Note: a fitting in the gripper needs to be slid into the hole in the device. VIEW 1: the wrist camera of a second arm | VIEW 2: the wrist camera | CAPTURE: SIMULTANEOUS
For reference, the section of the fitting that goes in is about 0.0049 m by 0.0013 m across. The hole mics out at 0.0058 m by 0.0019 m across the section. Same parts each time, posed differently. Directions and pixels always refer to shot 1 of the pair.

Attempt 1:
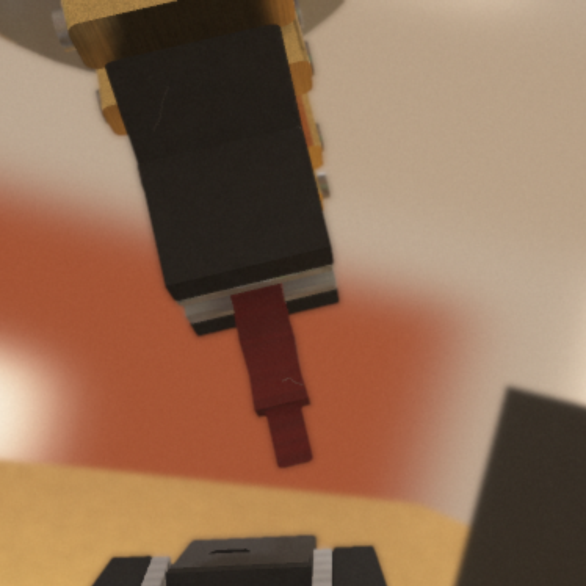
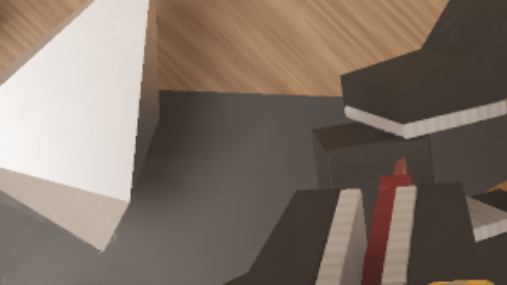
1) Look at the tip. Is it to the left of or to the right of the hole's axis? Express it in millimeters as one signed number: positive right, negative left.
9
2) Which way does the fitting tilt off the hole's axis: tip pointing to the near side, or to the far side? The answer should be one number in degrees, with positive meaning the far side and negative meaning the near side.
-20
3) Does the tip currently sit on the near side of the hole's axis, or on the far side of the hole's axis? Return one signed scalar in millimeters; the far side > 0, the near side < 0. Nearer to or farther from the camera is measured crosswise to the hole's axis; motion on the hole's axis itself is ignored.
-1
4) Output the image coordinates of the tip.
(296, 464)
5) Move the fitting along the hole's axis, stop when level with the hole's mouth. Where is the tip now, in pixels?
(300, 548)
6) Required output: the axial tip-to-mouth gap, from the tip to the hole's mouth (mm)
11

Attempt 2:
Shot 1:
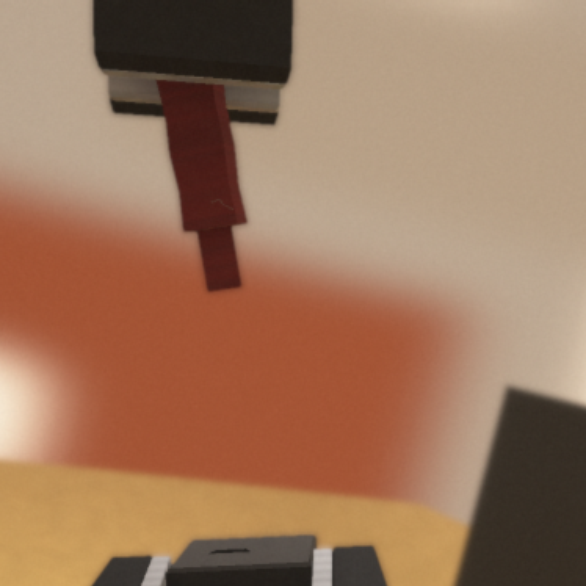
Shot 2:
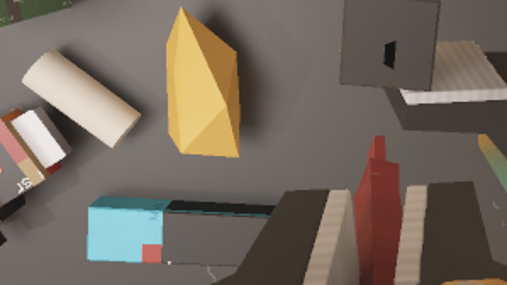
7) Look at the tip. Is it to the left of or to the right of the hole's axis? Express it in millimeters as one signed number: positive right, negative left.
1
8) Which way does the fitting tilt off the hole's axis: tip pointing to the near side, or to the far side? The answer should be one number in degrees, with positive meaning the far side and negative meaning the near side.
4
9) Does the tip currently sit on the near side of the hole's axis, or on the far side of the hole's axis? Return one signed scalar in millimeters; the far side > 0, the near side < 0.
1
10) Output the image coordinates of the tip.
(226, 290)
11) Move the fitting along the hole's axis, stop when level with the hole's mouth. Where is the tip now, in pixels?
(241, 549)
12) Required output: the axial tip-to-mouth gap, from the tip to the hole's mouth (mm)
34

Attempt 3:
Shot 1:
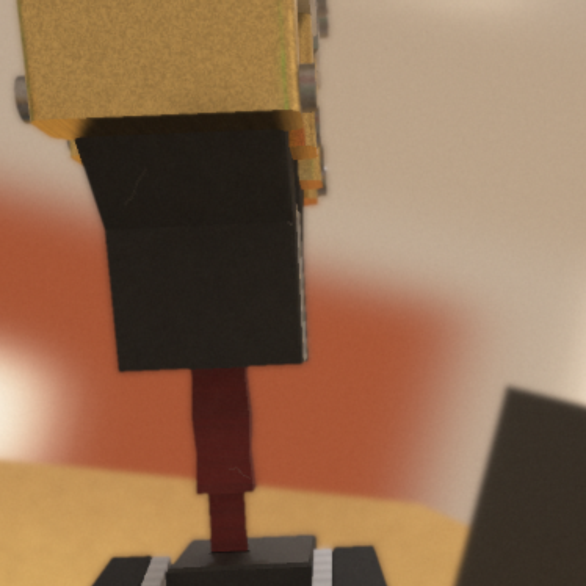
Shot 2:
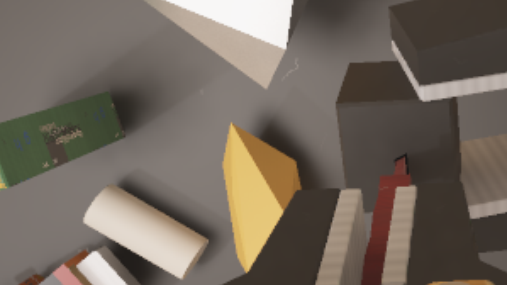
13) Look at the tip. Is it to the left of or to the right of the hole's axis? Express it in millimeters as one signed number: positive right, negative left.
0
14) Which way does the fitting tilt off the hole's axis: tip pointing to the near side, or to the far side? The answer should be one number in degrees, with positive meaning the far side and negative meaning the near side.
0
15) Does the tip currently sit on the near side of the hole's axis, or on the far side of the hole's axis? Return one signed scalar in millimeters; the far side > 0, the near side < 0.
0
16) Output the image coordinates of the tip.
(230, 549)
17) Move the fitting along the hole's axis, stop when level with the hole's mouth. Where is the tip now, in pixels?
(230, 551)
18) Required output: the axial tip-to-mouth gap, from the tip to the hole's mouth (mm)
0

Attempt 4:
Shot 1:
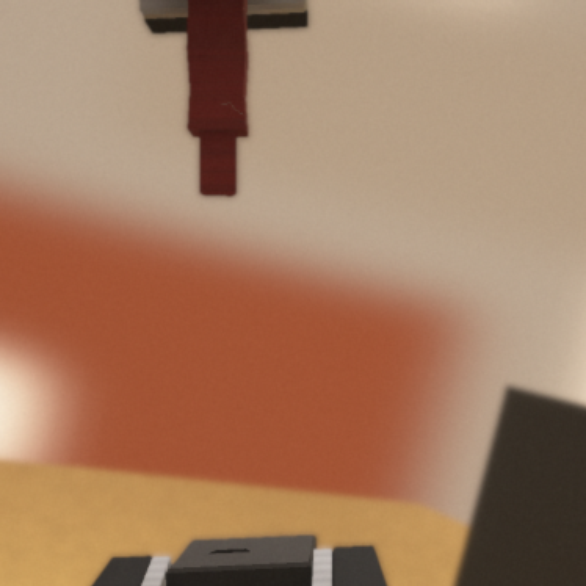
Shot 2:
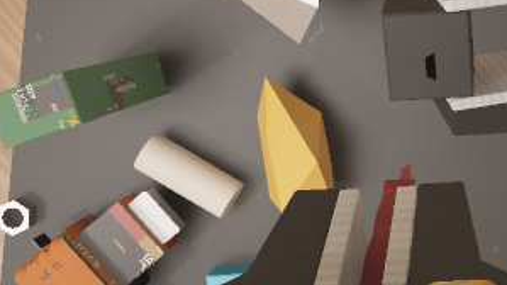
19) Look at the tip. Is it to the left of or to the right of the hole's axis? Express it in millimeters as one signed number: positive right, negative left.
1
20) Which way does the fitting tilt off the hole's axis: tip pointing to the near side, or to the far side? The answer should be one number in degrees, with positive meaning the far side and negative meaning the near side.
-1
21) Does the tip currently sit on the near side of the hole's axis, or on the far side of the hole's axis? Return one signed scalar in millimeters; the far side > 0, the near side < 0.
1
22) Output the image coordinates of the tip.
(219, 196)
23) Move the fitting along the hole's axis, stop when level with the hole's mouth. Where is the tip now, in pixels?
(239, 548)
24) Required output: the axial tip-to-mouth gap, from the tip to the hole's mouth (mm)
46

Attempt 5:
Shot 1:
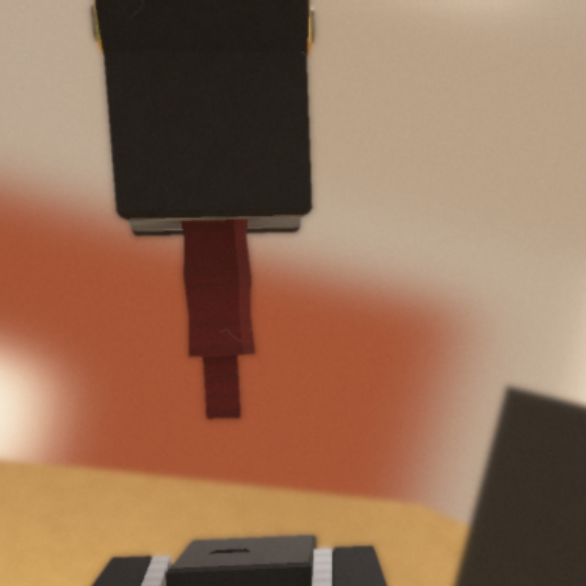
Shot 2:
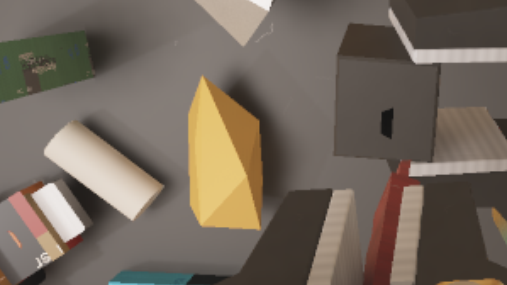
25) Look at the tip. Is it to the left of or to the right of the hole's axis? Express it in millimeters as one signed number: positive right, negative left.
0
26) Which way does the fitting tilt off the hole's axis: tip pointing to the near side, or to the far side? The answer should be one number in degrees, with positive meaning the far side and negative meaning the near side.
0
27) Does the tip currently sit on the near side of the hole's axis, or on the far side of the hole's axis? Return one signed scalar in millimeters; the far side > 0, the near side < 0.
-4
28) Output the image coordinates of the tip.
(225, 418)
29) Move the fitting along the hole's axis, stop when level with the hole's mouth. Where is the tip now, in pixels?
(233, 557)
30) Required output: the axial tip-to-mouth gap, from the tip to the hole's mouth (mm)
18
